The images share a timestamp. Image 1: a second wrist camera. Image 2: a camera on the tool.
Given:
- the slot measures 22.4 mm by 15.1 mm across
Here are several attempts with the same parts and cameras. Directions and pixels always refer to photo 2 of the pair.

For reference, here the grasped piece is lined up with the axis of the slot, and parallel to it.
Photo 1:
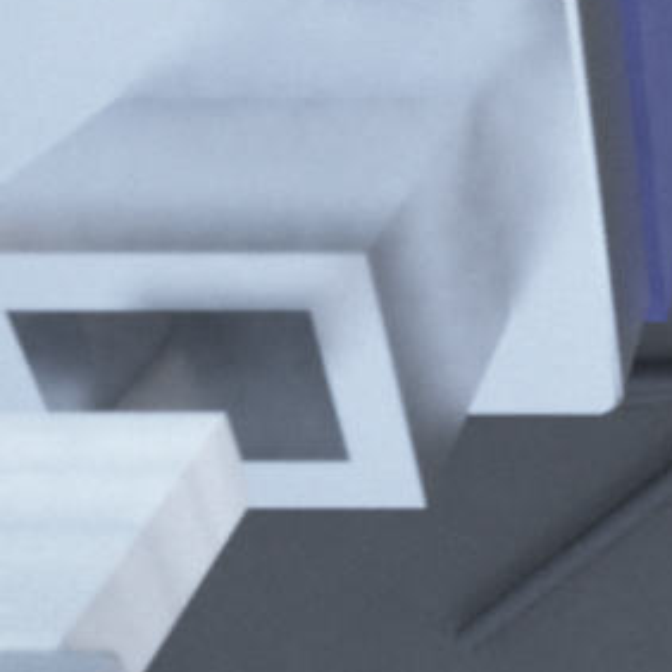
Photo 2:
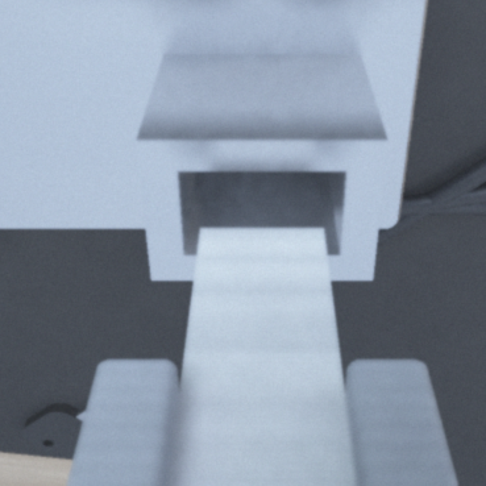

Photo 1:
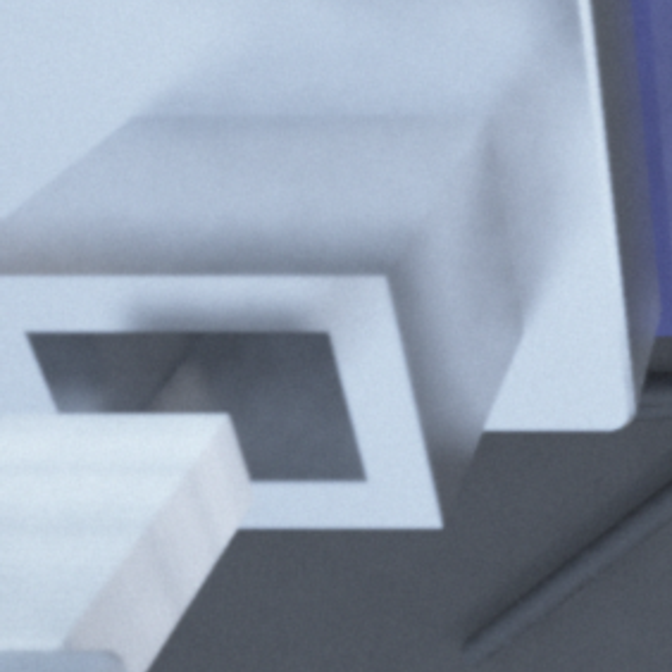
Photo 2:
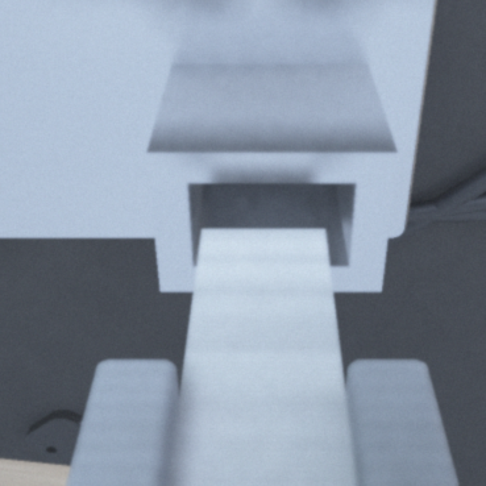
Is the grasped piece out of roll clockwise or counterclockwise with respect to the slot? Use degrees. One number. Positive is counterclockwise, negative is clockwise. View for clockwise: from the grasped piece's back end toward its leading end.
0
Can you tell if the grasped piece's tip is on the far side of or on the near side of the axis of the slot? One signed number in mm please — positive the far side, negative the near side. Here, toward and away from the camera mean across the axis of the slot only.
-1.5
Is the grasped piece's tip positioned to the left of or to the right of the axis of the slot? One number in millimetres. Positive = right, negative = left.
-1.1
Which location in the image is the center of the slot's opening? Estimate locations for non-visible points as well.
(271, 226)

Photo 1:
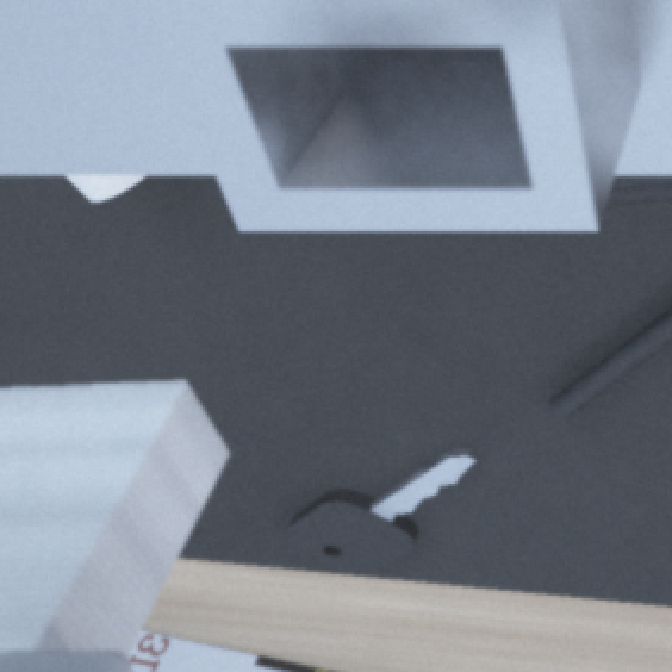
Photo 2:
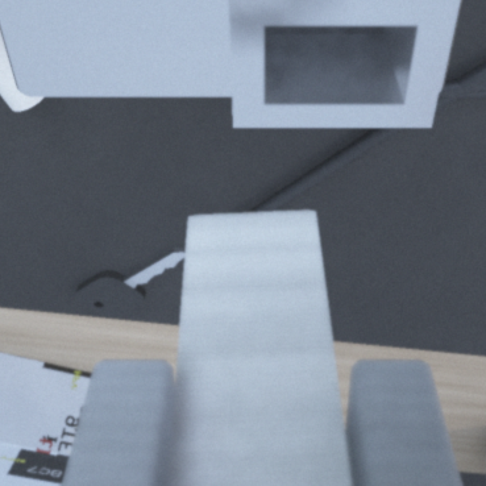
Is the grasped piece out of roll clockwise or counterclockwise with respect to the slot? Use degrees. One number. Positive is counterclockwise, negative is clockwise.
+1
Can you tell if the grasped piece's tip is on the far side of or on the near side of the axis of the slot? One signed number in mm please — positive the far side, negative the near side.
+6.5
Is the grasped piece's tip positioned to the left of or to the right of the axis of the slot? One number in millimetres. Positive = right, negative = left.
-13.3
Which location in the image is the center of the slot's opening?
(337, 66)

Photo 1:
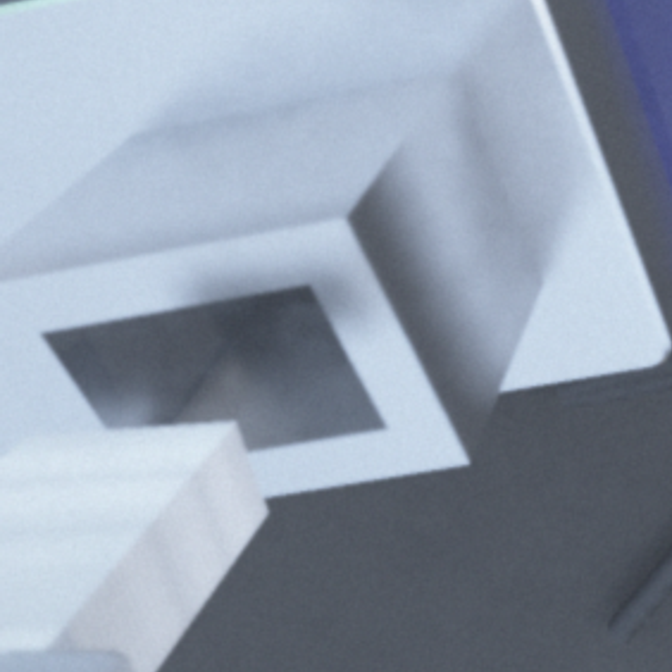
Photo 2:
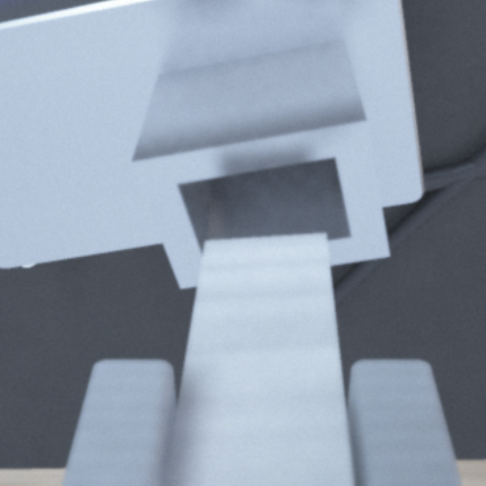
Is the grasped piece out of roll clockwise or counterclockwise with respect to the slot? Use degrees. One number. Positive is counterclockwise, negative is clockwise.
-6
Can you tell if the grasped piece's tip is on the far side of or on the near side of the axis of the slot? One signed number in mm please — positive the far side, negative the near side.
-0.2
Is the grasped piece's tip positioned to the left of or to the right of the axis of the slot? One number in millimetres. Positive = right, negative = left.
+0.2
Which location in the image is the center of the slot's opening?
(266, 211)
